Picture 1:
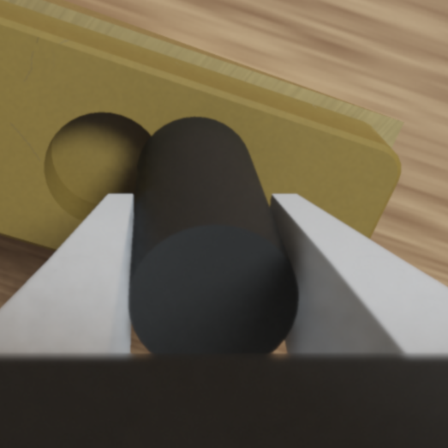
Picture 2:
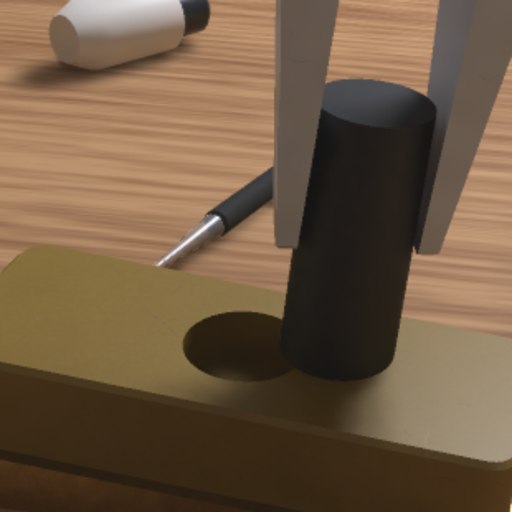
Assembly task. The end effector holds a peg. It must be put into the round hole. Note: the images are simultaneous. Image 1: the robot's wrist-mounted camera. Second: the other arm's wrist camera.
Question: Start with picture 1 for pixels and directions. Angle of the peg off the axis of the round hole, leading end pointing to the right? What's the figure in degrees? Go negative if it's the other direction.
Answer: 0

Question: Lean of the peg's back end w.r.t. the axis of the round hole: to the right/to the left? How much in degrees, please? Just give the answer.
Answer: 0 degrees

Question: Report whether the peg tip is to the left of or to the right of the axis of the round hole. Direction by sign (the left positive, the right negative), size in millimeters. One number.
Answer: -13.8

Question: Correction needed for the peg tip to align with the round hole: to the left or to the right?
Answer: left

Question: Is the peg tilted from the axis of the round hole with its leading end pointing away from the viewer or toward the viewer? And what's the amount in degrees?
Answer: 0 degrees

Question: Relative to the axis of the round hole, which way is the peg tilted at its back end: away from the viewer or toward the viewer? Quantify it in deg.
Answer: 0 degrees
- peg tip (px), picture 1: (194, 173)
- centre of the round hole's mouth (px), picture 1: (103, 170)
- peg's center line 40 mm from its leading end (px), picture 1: (212, 299)
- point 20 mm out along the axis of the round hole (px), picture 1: (93, 222)
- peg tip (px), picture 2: (337, 346)
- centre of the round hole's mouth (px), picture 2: (245, 345)
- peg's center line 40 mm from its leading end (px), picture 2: (375, 108)
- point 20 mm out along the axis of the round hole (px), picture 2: (259, 227)
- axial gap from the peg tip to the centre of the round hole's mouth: 0.2 mm
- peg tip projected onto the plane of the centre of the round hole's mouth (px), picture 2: (337, 347)
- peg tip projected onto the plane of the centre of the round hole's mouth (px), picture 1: (194, 172)

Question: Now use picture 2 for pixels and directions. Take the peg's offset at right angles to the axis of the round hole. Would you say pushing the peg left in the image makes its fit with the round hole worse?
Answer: No
